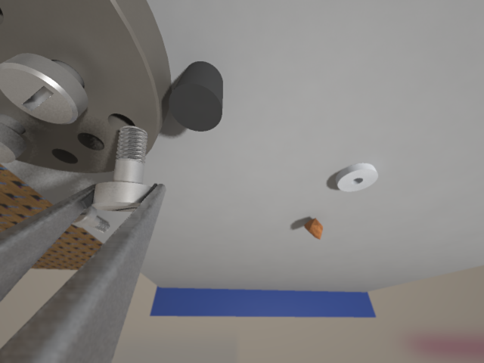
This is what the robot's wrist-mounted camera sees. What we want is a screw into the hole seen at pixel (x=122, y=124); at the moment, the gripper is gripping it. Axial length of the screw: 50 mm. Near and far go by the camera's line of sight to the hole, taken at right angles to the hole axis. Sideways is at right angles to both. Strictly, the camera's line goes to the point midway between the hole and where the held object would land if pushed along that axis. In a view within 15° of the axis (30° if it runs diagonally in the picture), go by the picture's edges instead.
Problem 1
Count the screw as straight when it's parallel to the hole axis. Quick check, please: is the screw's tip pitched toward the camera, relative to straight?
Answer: Yes
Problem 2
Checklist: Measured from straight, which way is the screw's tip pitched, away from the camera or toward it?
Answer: The tip is pitched 15° toward the camera.
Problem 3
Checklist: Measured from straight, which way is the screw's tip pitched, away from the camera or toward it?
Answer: The tip is pitched 15° toward the camera.
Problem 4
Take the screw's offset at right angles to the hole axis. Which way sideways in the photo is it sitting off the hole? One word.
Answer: right
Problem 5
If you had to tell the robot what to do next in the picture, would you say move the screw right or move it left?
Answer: I'd say move it left.
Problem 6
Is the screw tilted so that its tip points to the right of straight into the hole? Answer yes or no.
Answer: no
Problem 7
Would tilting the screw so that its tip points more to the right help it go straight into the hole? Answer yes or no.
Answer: yes
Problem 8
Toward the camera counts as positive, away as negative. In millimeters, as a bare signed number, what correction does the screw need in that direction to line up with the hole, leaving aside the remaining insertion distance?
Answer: -9
